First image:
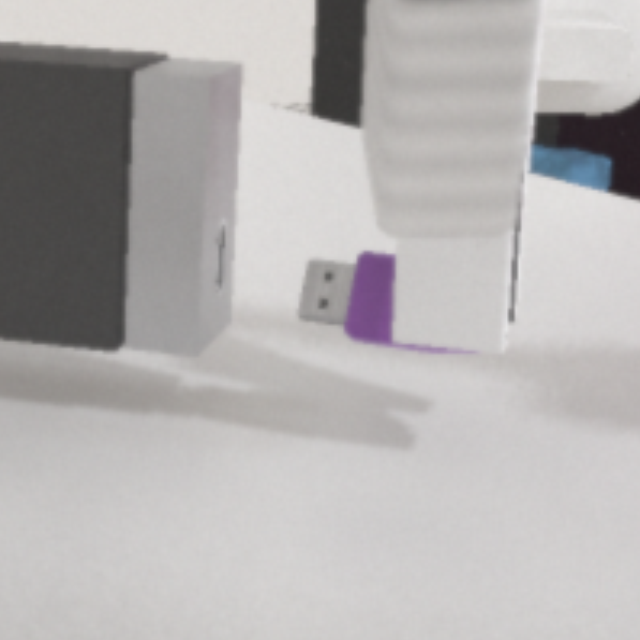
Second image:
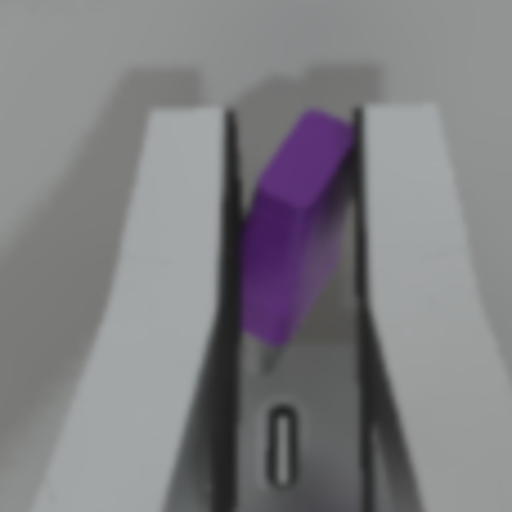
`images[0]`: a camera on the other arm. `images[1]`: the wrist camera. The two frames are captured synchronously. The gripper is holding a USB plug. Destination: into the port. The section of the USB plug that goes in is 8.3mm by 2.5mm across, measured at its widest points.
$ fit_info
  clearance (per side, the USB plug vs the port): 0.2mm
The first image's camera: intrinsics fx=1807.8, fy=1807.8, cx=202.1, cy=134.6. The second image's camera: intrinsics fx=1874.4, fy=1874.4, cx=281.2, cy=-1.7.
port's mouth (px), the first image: [221, 257]
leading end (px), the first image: [304, 289]
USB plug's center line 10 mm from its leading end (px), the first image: [378, 298]
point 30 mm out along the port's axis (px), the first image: [449, 280]
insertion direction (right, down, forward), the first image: [-0.97, -0.08, 0.24]
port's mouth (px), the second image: [282, 445]
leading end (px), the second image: [274, 340]
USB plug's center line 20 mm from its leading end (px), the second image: [301, 190]
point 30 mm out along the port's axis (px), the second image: [267, 231]
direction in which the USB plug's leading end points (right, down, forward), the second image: [-0.11, 0.71, 0.70]
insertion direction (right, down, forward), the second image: [0.04, 0.72, 0.70]
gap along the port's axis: 11.3 mm
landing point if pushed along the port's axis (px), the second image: [279, 415]
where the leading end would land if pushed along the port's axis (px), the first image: [220, 280]

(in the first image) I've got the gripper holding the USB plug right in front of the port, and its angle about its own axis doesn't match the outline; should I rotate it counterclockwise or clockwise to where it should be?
Rotate it 26° counterclockwise.

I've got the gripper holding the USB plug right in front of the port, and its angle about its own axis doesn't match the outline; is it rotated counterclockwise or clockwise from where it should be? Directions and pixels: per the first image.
It's rotated 26° clockwise from where it should be.

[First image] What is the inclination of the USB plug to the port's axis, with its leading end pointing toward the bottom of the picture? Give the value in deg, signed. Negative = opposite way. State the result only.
-2

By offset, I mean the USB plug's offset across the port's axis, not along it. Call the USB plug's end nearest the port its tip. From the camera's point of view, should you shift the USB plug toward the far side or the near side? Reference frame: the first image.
The near side

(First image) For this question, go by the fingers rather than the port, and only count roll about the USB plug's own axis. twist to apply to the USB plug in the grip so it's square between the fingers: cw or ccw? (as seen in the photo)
ccw

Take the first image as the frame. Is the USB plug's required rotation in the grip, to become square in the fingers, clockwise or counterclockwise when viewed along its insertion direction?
Counterclockwise

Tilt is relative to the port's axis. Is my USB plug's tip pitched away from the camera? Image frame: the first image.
Yes.

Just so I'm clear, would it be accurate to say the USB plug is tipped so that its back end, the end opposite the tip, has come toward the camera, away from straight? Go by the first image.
Yes

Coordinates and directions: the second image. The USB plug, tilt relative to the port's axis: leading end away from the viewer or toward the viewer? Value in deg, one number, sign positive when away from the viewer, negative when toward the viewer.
1

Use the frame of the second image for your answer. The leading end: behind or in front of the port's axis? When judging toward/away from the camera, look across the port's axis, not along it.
behind

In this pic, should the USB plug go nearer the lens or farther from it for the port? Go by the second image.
Nearer
